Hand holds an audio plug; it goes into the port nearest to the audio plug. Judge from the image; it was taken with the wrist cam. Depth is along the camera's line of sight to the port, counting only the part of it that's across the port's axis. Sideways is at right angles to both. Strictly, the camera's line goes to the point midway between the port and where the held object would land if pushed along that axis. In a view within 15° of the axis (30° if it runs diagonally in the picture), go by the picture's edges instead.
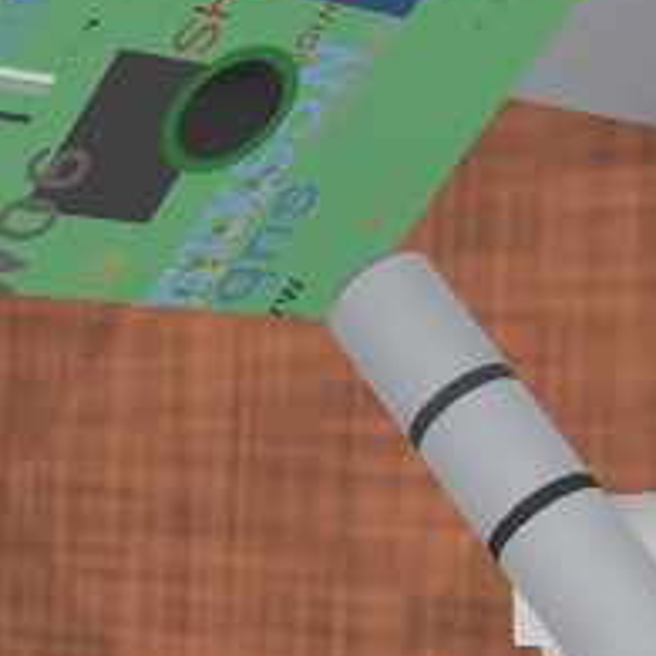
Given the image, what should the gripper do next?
Swing the audio plug's rear end 4° to the near side, pivoting on its tip. Shift the audio plug 1.1 mm to the near side. Then guide it straight in.
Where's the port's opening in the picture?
[230, 110]
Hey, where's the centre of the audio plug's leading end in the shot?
[369, 282]
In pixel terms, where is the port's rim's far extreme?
[253, 139]
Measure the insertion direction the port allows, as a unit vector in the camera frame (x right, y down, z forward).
[-0.47, -0.75, 0.47]
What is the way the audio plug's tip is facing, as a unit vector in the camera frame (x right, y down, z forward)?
[-0.48, -0.79, 0.39]
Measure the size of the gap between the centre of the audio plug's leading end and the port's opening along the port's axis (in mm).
13.8 mm
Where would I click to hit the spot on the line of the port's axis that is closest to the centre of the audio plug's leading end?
[360, 275]
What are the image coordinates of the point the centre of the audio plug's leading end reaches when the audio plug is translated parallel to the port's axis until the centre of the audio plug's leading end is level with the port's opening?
[239, 118]
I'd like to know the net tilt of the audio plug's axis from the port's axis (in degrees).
5°
